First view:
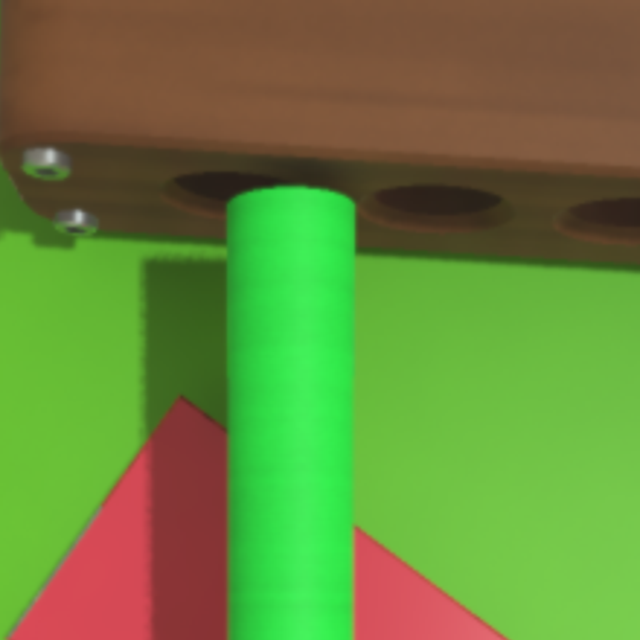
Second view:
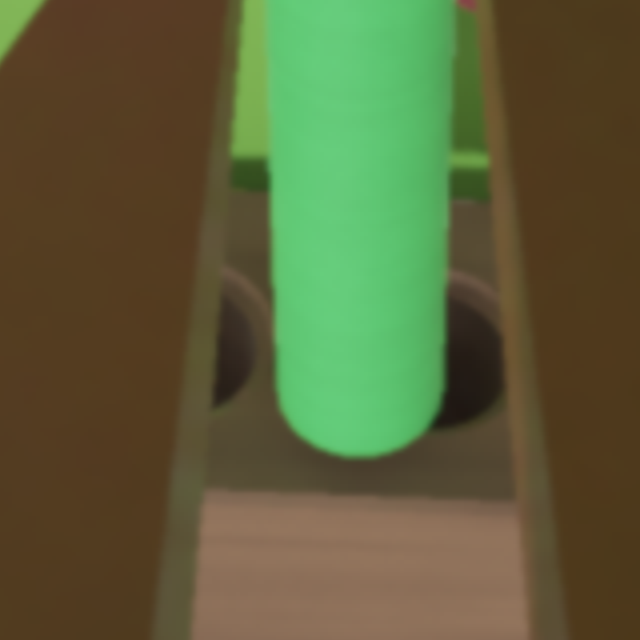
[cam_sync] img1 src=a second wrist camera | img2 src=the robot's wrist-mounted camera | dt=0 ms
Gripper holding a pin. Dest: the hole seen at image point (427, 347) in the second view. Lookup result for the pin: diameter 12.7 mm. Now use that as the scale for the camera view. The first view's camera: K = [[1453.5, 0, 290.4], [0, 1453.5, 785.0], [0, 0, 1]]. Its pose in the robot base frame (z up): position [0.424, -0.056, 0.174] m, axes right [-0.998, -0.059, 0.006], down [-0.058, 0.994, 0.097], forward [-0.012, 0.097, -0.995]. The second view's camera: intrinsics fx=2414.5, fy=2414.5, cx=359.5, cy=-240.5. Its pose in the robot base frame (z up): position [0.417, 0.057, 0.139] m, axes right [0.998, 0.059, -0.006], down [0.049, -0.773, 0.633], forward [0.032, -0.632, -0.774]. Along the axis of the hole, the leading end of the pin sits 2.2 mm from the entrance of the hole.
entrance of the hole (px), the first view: (238, 198)
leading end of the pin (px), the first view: (290, 207)
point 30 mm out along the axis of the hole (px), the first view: (222, 494)
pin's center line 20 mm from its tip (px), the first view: (290, 413)
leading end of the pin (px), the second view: (360, 385)
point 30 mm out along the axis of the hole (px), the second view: (458, 90)
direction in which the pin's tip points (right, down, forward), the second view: [0.00, 0.78, 0.63]
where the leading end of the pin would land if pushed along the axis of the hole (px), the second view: (358, 402)
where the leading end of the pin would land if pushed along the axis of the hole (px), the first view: (292, 184)

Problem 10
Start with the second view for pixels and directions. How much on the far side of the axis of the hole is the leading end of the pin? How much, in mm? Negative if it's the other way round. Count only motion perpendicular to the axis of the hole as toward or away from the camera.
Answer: -5.9

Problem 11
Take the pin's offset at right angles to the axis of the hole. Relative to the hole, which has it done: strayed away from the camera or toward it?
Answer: toward

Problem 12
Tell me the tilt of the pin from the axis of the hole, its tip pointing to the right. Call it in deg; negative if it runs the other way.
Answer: +3.4

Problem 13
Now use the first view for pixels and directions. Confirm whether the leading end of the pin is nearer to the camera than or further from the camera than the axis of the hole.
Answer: nearer

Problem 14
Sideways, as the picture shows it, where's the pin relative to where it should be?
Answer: Too far right

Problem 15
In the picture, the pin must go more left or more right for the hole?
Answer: More left
